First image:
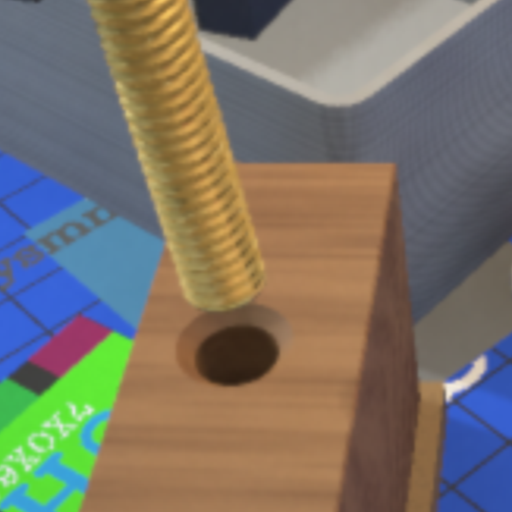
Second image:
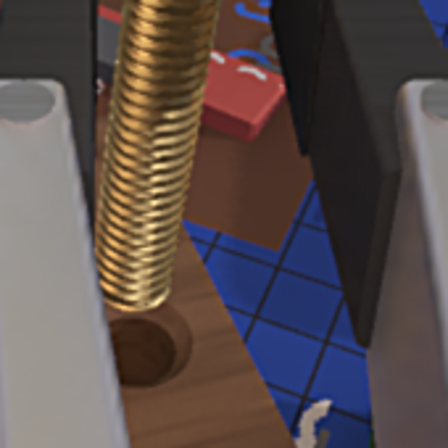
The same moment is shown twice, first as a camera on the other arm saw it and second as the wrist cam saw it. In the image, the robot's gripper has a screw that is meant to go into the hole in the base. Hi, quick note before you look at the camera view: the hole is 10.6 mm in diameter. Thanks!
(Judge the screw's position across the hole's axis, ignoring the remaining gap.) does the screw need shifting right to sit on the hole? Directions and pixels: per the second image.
yes
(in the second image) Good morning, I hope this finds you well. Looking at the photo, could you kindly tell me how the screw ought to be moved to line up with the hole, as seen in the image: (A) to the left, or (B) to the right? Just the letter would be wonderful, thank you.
B
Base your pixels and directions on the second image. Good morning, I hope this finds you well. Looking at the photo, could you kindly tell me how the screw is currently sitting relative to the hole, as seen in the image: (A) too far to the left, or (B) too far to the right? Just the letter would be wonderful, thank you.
A
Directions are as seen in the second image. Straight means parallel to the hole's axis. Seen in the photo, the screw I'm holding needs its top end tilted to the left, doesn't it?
Yes
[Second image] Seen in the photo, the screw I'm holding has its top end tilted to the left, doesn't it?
No
